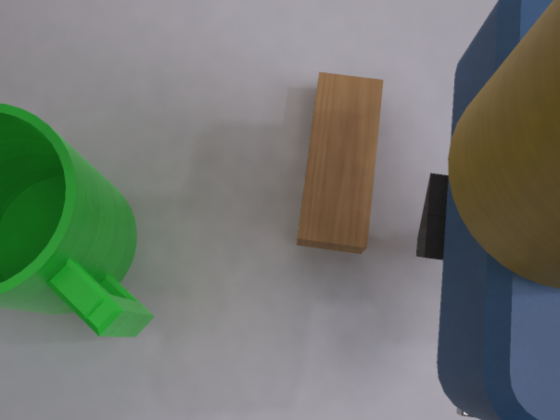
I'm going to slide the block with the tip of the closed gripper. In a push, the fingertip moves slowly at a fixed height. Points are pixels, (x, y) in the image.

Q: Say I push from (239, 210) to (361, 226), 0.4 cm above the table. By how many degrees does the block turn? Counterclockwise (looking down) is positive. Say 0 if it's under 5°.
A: 42
